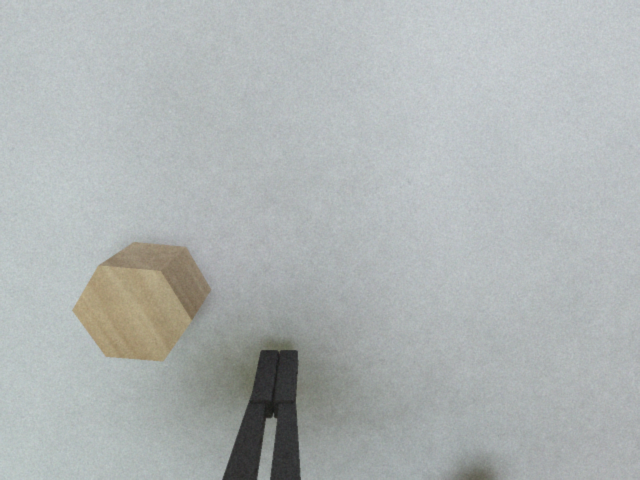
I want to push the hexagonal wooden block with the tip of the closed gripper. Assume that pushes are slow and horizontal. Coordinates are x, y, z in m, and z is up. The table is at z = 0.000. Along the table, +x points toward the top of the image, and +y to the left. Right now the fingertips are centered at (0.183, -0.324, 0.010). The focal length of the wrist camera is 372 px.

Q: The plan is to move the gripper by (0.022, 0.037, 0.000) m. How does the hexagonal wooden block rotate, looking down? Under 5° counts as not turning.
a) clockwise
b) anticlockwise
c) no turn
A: c

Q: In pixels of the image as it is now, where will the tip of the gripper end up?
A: (177, 308)

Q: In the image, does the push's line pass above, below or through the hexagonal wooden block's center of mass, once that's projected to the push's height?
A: Through it

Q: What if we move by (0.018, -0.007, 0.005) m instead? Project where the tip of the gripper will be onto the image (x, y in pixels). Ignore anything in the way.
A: (296, 323)
